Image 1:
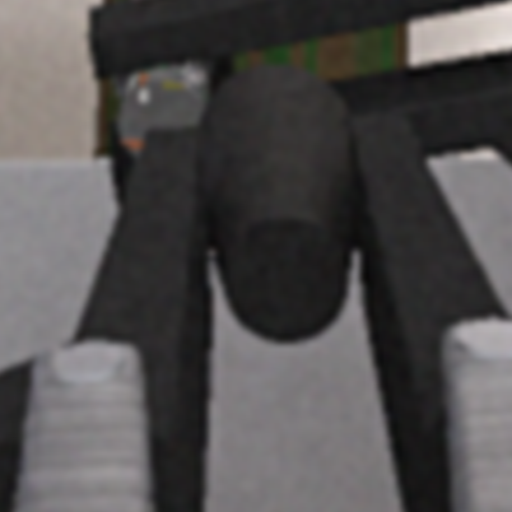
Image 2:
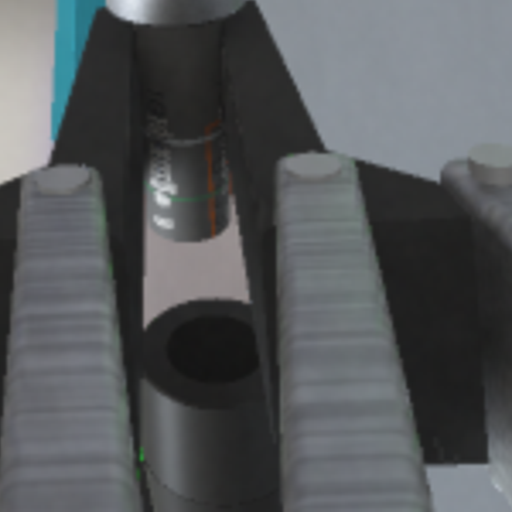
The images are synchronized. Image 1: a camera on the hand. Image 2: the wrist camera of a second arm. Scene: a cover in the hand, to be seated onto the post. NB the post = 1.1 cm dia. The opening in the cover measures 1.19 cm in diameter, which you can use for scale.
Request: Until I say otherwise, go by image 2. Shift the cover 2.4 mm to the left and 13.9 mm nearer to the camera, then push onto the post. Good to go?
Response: Not yet. That move goes the wrong way. Shift the cover 2.4 mm to the left and 13.9 mm further from the camera. Then push it straight on.

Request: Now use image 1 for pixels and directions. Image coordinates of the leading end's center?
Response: [275, 143]

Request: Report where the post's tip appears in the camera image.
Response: [162, 124]

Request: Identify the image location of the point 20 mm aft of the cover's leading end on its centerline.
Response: [279, 199]

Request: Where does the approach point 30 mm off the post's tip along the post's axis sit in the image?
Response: [146, 205]

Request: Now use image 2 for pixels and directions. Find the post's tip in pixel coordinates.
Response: [188, 217]

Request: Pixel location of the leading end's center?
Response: [215, 348]

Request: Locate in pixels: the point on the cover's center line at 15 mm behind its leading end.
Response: [222, 463]

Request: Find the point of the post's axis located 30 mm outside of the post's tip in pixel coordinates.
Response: [201, 428]

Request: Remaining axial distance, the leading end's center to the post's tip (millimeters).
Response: 8.1 mm

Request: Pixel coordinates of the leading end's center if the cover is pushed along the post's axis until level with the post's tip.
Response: [211, 284]

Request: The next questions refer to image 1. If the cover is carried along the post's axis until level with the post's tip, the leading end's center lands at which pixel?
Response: [274, 123]
